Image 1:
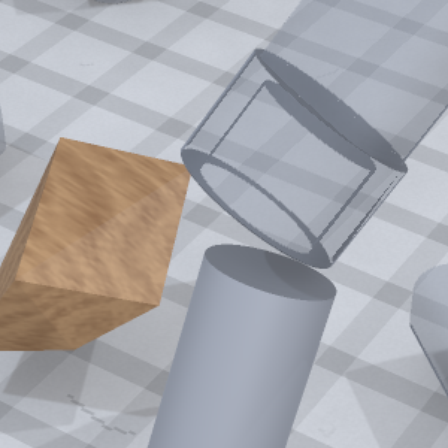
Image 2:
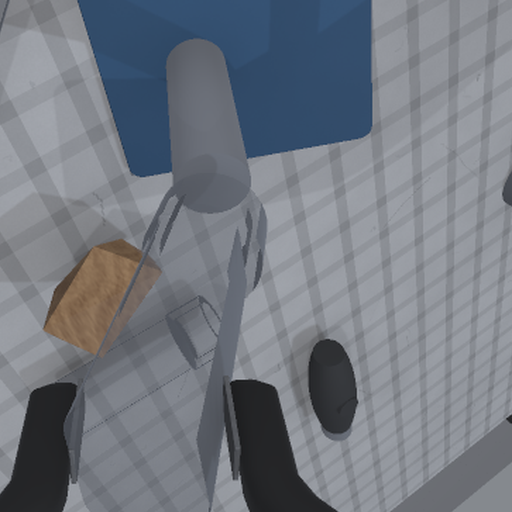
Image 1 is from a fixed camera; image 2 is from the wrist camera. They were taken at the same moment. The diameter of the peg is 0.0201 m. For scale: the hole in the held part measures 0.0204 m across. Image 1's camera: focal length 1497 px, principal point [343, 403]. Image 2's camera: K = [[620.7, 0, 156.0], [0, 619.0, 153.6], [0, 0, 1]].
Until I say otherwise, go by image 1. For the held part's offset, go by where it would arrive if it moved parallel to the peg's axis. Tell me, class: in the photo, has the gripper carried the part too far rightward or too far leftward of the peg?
It has carried it too far leftward.
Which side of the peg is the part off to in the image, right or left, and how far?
Left, 4.7 mm
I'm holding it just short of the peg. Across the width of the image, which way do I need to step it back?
To the right.
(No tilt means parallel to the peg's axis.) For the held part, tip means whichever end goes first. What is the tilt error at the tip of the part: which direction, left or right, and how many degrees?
Left, 20°
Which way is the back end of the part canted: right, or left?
It's canted right.
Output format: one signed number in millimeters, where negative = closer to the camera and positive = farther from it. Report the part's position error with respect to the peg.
4.5
